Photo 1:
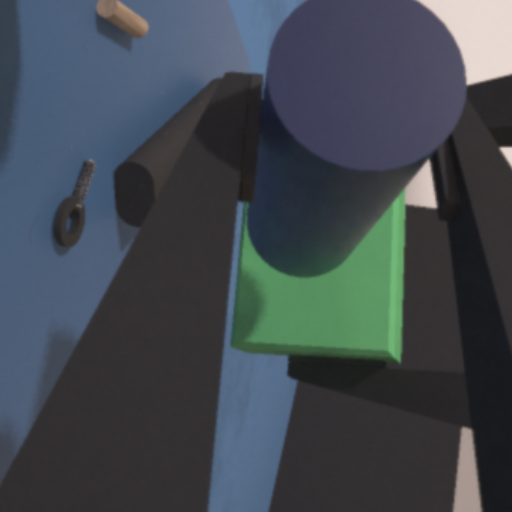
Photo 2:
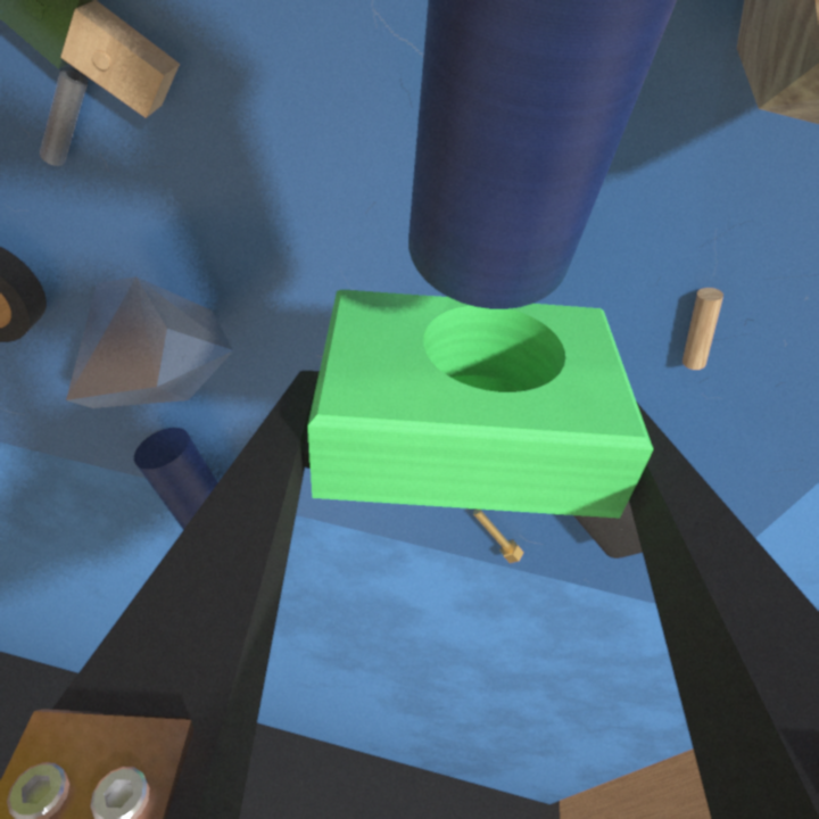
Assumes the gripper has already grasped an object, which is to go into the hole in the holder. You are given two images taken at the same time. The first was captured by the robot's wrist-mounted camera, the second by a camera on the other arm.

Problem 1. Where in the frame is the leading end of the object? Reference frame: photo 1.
(303, 220)
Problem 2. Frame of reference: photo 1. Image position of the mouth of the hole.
(304, 222)
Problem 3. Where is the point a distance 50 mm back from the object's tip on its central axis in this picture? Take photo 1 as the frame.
(329, 160)
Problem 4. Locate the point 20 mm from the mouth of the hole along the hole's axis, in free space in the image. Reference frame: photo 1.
(289, 203)
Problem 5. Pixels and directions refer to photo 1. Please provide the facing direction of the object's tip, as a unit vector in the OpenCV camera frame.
[-0.06, 0.32, 0.95]
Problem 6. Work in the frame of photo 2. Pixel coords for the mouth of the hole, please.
(494, 345)
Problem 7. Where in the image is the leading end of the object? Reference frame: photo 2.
(489, 246)
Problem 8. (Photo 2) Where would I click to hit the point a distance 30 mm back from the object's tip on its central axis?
(528, 77)
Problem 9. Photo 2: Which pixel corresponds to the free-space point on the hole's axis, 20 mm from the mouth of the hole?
(512, 257)
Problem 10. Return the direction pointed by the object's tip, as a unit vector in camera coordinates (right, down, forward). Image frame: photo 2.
[-0.06, 0.51, 0.86]
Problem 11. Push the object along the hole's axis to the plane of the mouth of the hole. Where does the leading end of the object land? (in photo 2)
(469, 358)
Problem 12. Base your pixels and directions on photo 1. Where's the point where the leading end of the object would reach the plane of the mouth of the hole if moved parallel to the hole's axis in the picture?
(320, 241)
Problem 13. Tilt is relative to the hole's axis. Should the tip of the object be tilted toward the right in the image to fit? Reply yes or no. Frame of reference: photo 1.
yes
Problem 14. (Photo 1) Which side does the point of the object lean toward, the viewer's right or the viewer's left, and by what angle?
The viewer's left, 16.4°
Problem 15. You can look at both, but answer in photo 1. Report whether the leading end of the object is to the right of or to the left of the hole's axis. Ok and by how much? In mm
right, 4 mm
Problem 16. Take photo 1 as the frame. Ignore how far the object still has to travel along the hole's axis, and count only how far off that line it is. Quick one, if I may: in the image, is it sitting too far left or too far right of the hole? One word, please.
right
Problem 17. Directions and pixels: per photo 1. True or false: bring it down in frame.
False
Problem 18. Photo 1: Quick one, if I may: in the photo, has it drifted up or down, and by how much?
Down, 6 mm
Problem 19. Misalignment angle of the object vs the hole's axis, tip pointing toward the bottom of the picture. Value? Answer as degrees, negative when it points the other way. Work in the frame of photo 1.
-1.1
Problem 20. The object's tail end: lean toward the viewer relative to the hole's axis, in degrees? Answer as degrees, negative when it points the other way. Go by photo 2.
16.2
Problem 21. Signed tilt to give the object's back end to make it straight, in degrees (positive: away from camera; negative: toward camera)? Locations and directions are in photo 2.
+16.2°
